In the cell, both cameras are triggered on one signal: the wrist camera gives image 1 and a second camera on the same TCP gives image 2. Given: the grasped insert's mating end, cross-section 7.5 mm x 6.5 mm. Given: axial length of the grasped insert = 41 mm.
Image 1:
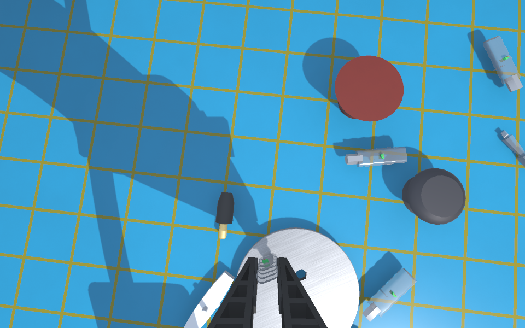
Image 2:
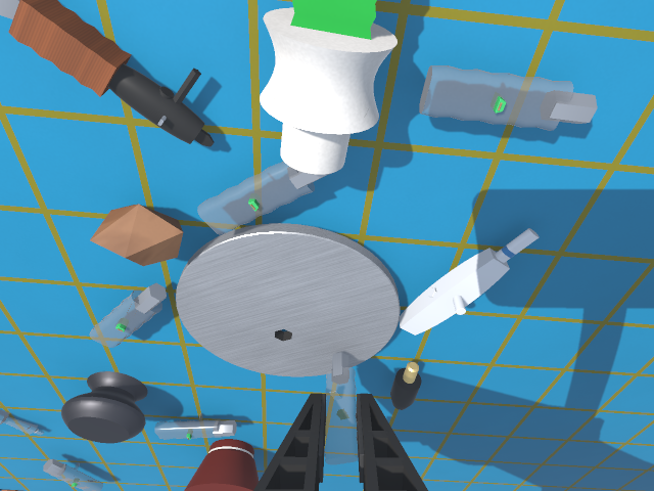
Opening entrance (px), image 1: (301, 274)
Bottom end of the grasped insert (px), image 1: (267, 256)
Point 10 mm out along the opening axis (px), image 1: (303, 279)
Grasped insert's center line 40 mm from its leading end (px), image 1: (267, 275)
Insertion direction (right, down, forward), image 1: [0.02, 0.10, 0.99]
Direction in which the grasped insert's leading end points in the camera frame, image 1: [0.03, 0.10, 0.99]
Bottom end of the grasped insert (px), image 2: (340, 357)
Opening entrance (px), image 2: (283, 335)
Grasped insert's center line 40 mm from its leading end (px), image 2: (341, 456)
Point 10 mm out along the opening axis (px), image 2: (280, 356)
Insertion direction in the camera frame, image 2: [0.01, -0.66, 0.75]
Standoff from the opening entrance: 1.8 mm
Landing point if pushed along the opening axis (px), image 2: (340, 353)
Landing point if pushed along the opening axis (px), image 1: (267, 256)
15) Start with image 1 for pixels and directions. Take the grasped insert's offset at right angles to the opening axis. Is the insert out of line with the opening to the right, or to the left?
left
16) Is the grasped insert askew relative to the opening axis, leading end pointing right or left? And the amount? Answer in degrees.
Right, 1°
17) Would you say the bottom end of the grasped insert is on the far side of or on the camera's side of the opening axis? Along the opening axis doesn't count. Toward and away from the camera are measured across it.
Camera's side
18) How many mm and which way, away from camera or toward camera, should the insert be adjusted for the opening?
17.3 mm away from the camera.
